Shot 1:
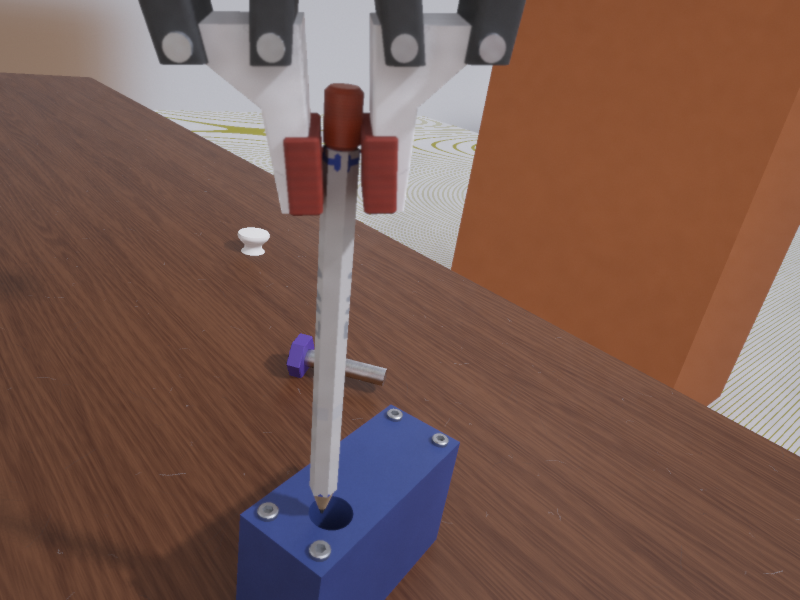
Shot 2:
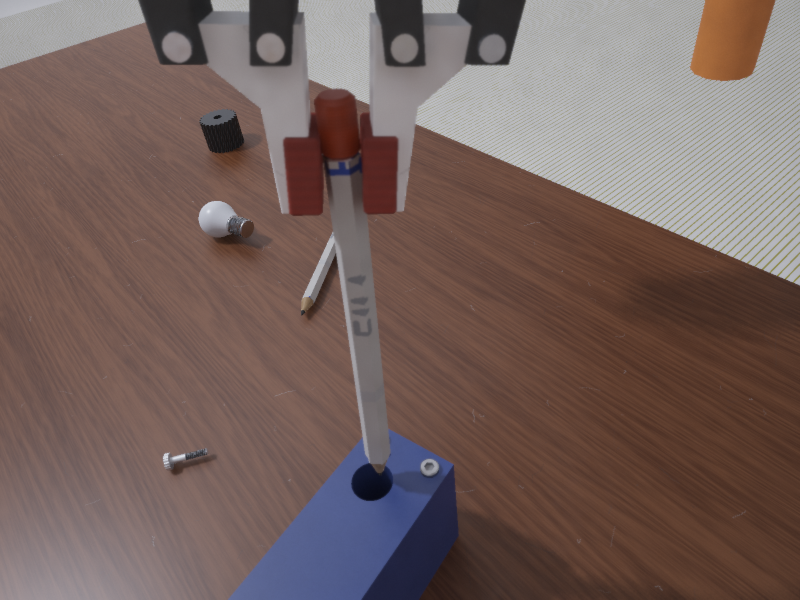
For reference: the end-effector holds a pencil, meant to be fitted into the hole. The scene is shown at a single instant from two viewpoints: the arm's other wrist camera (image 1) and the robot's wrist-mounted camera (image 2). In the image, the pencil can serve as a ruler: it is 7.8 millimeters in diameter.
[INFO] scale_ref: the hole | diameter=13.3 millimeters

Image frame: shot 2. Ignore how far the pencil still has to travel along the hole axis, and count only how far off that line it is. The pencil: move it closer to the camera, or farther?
Closer
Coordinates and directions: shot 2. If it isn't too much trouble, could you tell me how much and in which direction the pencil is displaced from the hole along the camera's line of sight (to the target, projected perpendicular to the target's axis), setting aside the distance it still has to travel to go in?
0.8 mm away from the camera
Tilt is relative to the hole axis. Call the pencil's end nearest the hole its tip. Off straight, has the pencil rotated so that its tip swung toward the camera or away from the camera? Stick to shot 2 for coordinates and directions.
Toward the camera
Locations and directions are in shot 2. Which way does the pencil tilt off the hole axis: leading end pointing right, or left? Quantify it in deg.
4° left
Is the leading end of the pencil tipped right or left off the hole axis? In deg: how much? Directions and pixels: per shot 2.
4° left
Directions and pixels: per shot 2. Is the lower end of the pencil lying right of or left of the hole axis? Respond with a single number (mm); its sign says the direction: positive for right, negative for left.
+3.0
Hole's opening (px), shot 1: (331, 512)
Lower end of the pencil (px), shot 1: (321, 512)
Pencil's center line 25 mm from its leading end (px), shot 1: (325, 449)
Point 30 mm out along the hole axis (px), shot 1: (342, 432)
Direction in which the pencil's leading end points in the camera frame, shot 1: [-0.10, 0.87, 0.48]
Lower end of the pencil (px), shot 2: (380, 474)
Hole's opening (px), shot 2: (372, 481)
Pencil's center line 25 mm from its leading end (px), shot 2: (374, 423)
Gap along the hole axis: 1.2 mm
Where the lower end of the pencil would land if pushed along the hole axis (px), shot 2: (380, 476)
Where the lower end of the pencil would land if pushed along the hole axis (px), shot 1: (321, 515)
